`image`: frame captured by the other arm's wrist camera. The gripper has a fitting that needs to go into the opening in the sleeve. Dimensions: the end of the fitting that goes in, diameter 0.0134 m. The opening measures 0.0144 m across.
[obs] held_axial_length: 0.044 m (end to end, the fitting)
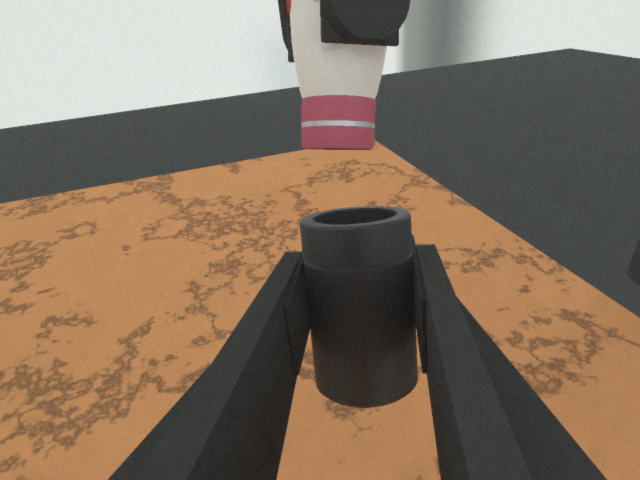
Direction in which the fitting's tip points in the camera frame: [-0.01, 0.98, 0.17]
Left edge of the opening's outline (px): (314, 218)
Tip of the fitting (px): (337, 149)
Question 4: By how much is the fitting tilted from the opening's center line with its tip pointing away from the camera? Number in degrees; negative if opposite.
-4
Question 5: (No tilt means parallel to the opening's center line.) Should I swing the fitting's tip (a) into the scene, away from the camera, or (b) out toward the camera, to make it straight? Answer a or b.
a
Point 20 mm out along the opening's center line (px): (346, 100)
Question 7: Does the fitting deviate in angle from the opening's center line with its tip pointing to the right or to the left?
Left
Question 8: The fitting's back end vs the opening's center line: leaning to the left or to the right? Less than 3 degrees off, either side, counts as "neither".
Right
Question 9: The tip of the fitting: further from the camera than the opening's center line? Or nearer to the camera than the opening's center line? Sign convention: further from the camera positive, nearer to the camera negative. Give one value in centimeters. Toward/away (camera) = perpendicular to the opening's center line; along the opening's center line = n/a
+0.50
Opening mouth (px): (354, 215)
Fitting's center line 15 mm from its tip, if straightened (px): (330, 63)
